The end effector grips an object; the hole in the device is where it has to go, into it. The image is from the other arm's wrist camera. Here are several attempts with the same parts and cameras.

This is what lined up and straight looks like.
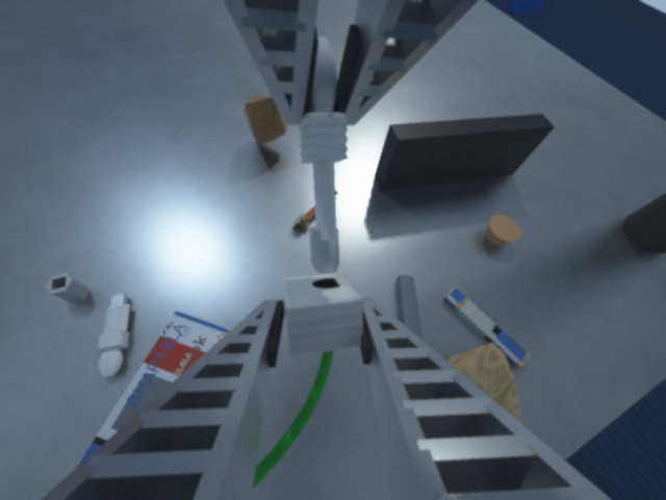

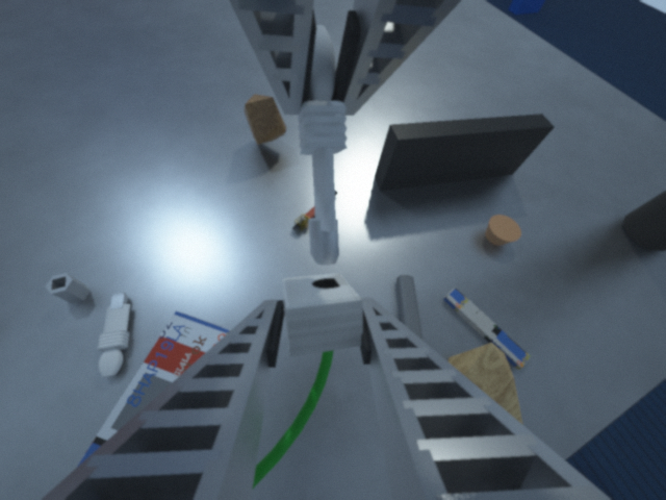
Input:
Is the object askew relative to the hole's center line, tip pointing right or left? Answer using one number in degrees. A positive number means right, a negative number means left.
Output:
0.3

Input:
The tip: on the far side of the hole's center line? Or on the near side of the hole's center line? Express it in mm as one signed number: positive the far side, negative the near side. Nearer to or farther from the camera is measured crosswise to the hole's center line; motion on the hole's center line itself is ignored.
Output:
0

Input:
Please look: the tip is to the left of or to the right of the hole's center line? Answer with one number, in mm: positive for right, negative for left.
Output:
0

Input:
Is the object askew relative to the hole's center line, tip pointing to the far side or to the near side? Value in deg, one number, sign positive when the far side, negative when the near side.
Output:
-0.2

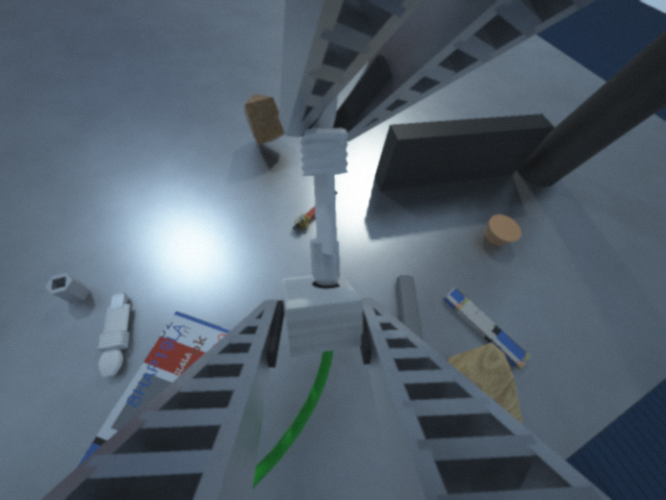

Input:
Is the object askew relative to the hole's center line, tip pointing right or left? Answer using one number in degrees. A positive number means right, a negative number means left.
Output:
0.0

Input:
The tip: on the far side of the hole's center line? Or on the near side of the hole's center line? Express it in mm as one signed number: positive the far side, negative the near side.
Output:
0

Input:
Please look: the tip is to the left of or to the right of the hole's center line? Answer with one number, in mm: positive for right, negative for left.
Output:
0

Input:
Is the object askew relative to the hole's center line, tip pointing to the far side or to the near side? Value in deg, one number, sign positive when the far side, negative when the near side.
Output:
0.1

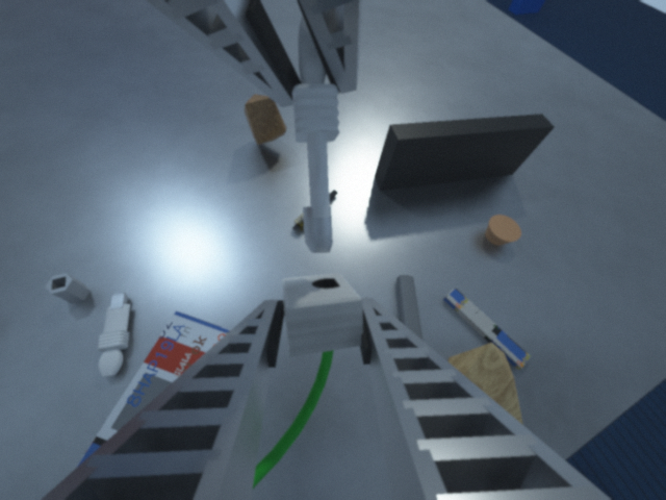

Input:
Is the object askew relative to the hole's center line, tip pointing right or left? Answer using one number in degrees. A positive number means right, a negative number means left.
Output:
0.3

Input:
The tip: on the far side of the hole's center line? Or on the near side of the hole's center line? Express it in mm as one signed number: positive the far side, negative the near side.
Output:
-1

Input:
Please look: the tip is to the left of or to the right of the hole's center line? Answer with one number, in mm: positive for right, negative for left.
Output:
-2

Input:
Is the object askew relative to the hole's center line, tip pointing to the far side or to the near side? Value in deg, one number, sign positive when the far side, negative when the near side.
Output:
-1.3

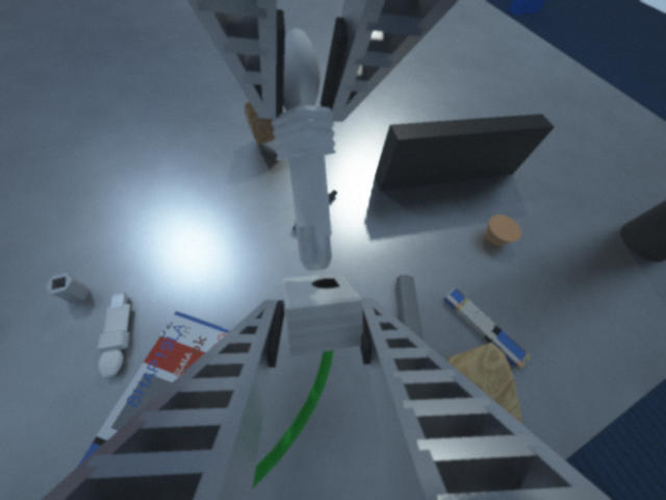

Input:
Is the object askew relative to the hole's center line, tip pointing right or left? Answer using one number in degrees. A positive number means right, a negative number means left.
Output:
3.1

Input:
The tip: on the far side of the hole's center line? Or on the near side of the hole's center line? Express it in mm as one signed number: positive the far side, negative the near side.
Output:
-1

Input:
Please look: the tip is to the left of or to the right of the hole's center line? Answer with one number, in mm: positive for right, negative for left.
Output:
-3

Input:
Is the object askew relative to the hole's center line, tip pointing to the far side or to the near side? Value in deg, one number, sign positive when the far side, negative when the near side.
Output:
0.4

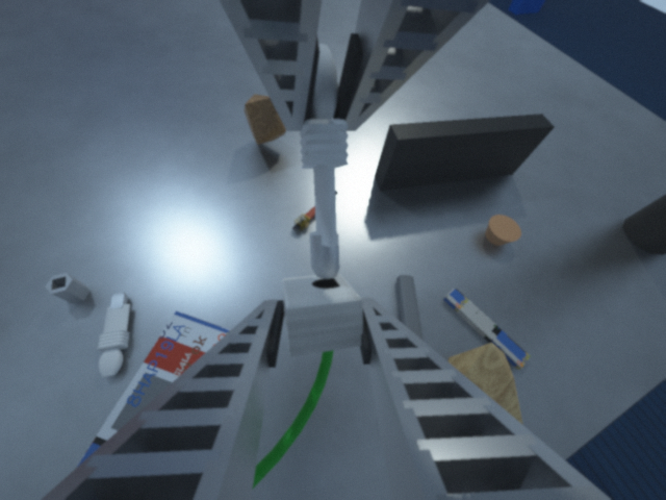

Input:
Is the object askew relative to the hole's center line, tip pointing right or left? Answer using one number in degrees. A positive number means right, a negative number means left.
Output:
-0.2

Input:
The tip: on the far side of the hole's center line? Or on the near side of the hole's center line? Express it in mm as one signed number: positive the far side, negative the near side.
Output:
0

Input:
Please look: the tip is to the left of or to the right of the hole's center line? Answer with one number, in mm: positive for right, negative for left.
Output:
0

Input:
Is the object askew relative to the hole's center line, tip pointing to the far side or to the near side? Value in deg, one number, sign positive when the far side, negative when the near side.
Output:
-0.1

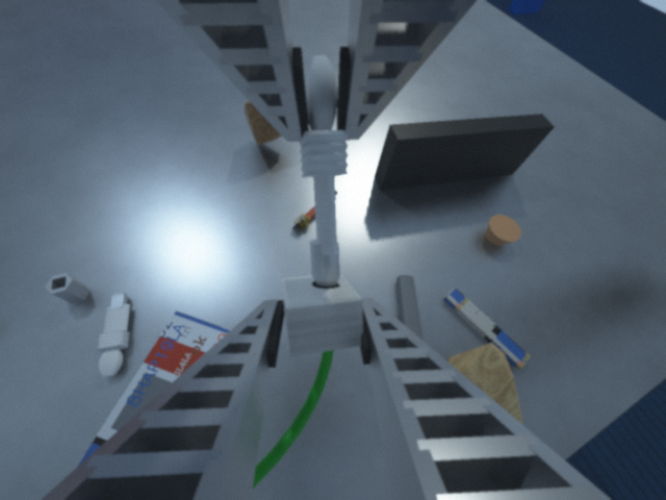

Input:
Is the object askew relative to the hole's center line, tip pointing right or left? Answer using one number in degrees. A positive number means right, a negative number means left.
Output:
0.0

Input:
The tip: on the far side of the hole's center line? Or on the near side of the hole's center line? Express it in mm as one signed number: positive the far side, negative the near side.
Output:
0

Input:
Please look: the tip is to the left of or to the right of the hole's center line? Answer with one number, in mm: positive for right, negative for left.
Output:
0

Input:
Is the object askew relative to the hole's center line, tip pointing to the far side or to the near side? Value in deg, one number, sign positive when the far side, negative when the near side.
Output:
0.0

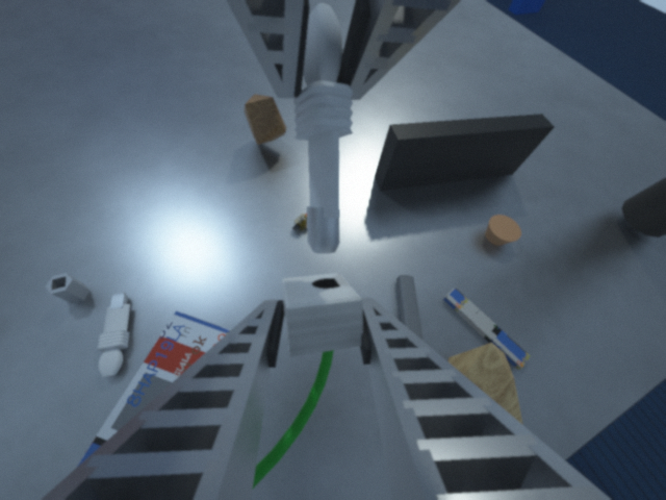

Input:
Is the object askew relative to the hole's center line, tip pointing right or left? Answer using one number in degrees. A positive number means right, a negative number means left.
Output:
-1.2

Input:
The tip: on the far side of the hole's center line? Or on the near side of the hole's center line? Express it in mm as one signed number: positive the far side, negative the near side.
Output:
-2

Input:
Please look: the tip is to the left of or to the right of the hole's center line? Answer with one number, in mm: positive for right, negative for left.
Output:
-1

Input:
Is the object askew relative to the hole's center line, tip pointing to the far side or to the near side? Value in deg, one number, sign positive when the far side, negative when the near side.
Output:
-0.2
